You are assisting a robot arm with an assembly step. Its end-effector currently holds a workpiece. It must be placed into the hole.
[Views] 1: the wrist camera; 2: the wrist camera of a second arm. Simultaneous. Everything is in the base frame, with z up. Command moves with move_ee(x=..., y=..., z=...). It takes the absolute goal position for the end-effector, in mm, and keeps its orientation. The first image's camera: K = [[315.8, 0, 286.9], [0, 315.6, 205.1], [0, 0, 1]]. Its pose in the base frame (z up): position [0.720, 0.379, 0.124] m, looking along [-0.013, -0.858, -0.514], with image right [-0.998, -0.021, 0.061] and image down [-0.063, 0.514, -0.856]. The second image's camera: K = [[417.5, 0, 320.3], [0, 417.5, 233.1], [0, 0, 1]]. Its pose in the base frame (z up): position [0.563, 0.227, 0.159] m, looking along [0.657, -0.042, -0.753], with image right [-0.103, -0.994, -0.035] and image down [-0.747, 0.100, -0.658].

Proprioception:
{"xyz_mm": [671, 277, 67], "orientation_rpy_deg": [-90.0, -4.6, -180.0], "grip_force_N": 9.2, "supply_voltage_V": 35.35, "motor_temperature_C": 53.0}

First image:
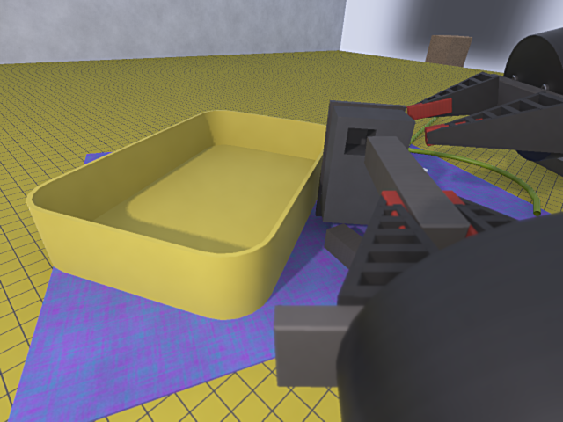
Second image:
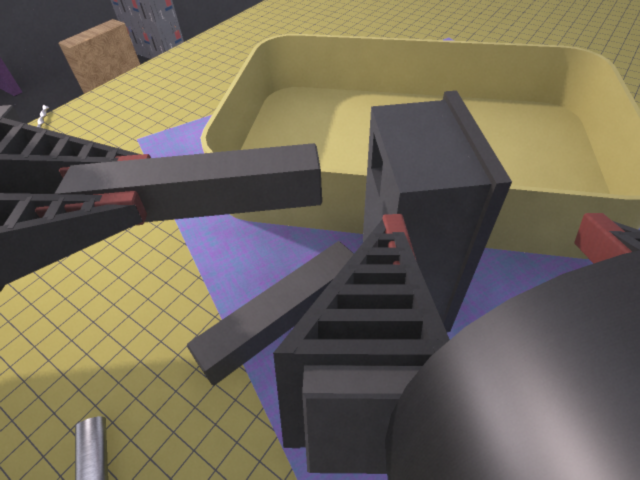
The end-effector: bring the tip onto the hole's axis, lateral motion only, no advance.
move_ee(x=677, y=277, z=63)
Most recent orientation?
[-90.0, -4.6, -180.0]
